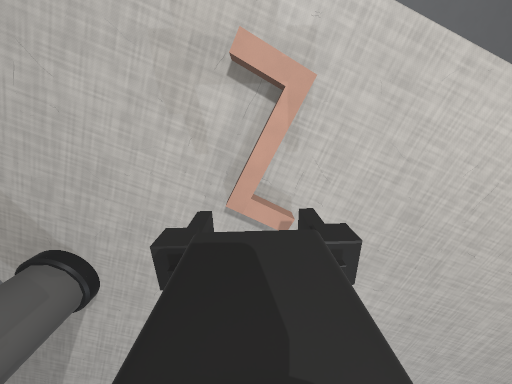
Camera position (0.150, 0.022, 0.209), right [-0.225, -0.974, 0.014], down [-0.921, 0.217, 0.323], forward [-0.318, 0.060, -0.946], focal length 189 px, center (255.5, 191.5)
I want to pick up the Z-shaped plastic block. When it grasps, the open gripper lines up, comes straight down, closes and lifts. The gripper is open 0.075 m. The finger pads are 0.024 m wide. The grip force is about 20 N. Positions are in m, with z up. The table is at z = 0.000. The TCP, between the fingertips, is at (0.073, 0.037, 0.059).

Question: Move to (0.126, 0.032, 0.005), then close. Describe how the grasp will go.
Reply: It's held firmly, and lifts cleanly.

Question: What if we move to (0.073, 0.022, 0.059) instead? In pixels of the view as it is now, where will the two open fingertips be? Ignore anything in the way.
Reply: (230, 219) and (315, 216)

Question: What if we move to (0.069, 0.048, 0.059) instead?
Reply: (203, 229) and (287, 226)
